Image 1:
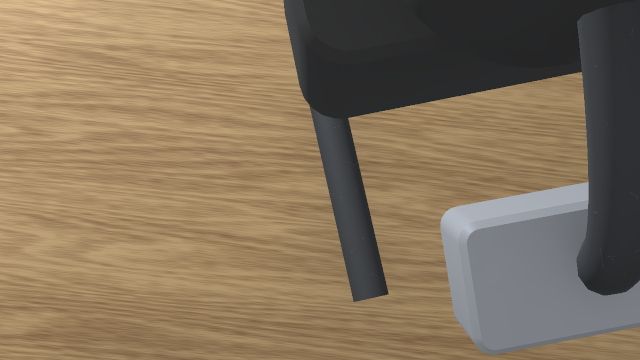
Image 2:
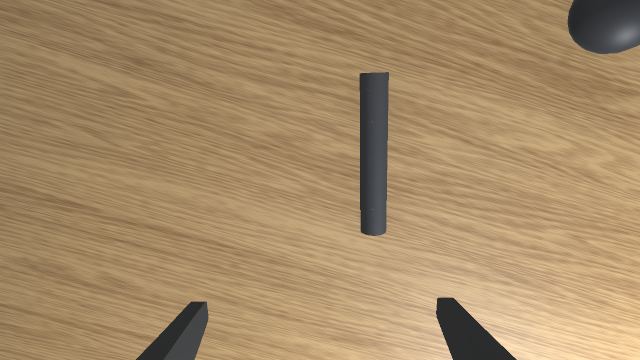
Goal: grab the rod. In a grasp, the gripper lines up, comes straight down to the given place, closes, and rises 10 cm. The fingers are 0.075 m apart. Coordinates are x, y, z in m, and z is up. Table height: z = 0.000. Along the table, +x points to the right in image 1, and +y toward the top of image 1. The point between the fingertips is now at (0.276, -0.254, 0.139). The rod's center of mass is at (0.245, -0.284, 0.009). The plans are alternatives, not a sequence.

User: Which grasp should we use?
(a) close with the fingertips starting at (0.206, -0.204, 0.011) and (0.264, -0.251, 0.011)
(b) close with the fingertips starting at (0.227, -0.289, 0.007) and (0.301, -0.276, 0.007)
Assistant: (b)
